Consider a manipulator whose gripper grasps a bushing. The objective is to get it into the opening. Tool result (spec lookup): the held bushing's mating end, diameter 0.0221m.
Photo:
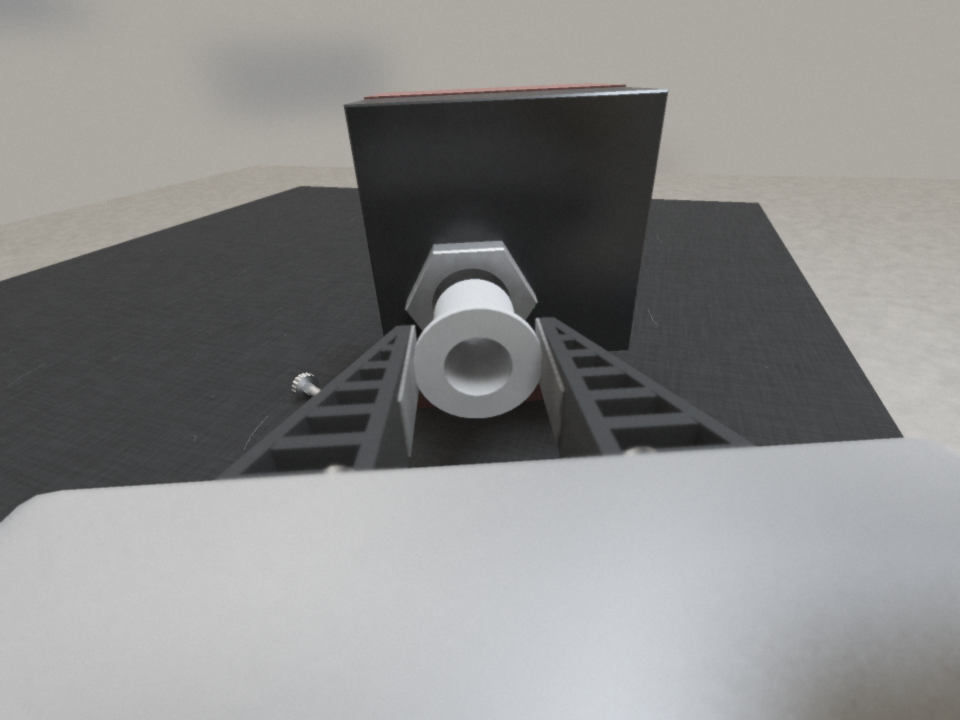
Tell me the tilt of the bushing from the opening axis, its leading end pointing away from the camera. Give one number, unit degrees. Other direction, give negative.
-0.1
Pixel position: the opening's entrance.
(471, 306)
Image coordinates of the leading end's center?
(473, 316)
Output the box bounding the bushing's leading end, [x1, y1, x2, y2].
[434, 279, 513, 351]
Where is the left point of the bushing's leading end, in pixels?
(434, 320)
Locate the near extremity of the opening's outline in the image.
(468, 268)
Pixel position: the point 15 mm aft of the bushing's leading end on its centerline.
(476, 343)
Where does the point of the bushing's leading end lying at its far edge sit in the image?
(476, 350)
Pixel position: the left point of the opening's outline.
(432, 309)
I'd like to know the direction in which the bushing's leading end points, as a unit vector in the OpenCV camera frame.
[-0.05, -0.53, 0.85]
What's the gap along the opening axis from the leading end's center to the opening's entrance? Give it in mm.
7 mm
